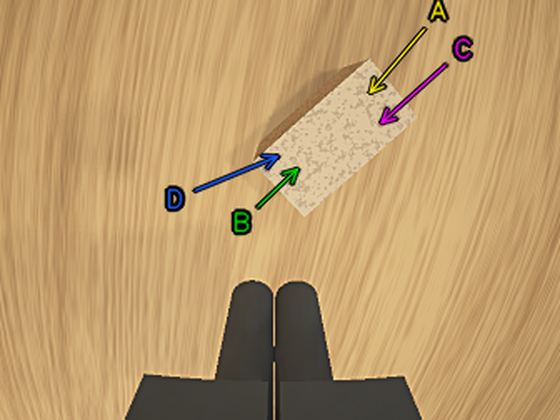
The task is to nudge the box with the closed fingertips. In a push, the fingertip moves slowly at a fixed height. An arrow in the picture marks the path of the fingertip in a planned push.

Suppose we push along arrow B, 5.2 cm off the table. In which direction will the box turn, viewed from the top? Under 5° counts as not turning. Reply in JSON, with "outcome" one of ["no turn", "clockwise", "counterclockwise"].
{"outcome": "no turn"}
